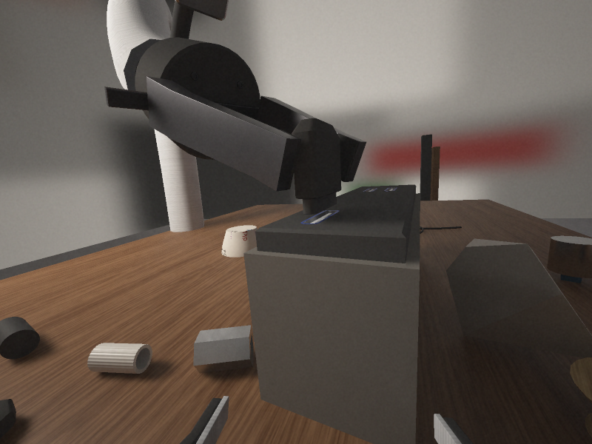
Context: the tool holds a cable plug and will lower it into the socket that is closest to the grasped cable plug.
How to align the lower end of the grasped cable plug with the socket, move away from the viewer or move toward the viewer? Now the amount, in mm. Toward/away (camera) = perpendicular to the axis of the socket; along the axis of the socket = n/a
Unclear from this view: probably between 3.0 mm toward and 9.0 mm away. I'd look again from closer, or from another side.
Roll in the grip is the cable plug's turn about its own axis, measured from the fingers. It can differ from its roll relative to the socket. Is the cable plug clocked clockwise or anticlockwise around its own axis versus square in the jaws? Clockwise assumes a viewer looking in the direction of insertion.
Anticlockwise
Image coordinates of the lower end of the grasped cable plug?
(321, 208)
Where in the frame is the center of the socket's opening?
(321, 216)
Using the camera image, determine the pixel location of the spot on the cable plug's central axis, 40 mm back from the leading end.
(317, 124)
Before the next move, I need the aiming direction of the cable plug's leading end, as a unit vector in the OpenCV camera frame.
[0.07, 0.98, 0.20]
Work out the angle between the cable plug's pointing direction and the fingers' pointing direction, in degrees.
66°
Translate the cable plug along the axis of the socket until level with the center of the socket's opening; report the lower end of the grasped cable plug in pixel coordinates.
(322, 216)
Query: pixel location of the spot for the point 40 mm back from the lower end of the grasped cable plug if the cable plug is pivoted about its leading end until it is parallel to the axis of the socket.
(317, 124)
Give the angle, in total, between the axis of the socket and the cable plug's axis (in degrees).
0°
